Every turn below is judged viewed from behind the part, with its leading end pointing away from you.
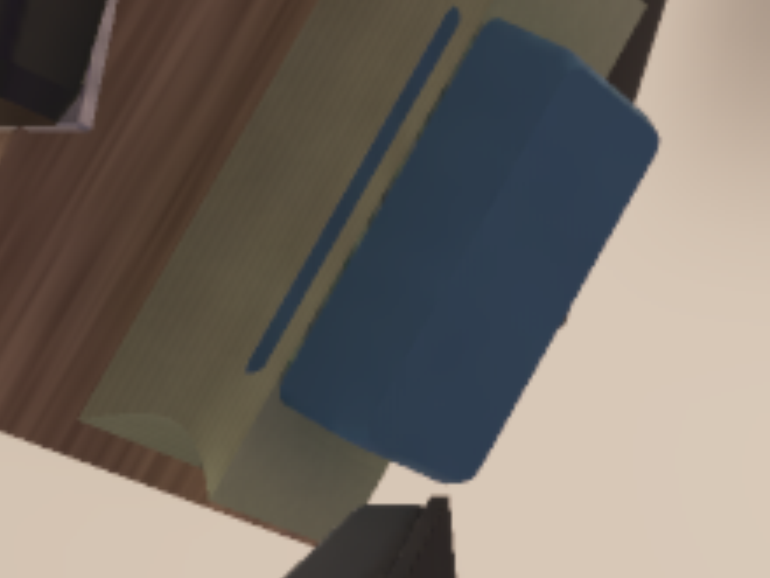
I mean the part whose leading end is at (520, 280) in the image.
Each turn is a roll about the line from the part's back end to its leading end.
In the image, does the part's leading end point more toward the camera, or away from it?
Toward
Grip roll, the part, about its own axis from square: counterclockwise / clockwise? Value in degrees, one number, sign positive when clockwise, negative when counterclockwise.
-4
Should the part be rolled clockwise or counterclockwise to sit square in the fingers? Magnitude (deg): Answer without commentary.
Clockwise, 4 deg
